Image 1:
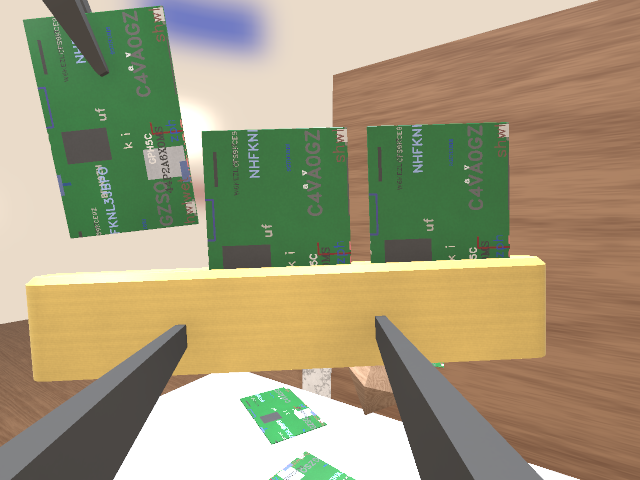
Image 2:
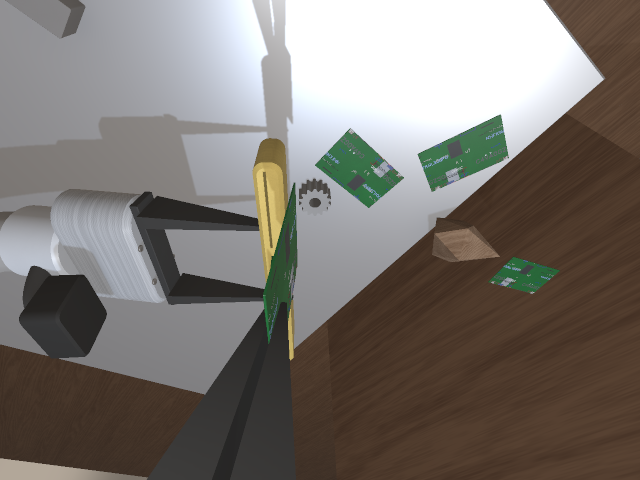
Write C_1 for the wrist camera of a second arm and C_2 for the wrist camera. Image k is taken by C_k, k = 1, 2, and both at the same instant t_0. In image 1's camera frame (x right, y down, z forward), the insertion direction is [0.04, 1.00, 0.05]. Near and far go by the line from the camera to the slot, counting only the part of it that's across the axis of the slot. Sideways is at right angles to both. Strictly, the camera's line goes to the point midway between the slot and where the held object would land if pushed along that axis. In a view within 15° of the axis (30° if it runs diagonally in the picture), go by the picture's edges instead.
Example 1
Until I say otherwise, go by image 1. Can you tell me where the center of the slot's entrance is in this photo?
(116, 273)
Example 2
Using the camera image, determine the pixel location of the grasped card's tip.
(135, 231)
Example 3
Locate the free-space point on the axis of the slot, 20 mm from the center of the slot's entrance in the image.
(113, 220)
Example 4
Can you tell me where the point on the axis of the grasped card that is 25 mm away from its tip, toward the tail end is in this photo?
(123, 171)
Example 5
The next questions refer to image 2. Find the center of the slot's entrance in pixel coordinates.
(268, 213)
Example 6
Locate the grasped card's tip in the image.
(295, 226)
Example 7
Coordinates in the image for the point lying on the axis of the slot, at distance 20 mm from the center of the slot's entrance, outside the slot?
(265, 233)
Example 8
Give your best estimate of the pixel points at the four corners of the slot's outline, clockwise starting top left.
(262, 173), (265, 173), (272, 247), (270, 247)
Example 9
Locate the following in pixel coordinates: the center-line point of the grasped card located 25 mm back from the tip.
(290, 252)
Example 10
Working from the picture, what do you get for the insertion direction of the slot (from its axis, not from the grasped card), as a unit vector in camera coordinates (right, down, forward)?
[-0.04, -0.63, 0.78]
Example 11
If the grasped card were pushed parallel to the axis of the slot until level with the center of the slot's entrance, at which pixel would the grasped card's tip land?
(296, 211)
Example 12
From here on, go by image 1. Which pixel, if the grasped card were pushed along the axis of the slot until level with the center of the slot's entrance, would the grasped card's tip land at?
(137, 267)
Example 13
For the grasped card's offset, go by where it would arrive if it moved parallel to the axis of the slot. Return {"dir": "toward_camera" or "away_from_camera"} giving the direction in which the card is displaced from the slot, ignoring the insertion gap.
{"dir": "away_from_camera"}
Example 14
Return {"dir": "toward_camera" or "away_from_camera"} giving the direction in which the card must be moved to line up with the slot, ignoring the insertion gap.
{"dir": "toward_camera"}
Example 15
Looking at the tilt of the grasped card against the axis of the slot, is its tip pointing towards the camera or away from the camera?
Away
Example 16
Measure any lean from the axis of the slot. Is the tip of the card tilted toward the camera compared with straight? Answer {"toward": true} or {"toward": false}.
{"toward": false}
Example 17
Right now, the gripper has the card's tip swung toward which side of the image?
Right
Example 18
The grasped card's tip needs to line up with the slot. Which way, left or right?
Left
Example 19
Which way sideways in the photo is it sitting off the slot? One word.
right
